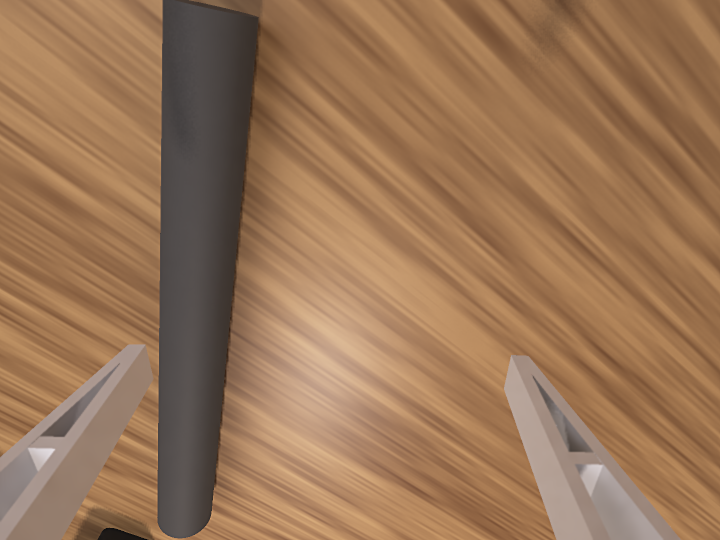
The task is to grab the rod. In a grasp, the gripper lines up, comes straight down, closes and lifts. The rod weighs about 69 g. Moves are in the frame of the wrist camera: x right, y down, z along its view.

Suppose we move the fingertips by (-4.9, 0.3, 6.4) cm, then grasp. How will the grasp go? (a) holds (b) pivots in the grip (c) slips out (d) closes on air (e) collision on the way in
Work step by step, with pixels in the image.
Open fingertips: (91, 333) and (311, 340)
Their height above the table: 0.6 cm
Way in: clear.
The fingers overlap it by 1.6 cm from their tips.
Width at the pads: 2.3 cm
Once gripped, the pads press on it about 10° from head-on.
Weight: about 69 g
Center of mass: (194, 331), 0.6 cm horizontally from the middle of where it's gripped
The pads can hold that.
Answer: a

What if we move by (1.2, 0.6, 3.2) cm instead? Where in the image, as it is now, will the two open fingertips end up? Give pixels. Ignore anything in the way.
(240, 360) and (512, 368)

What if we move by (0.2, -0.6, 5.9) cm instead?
(231, 310) and (459, 316)
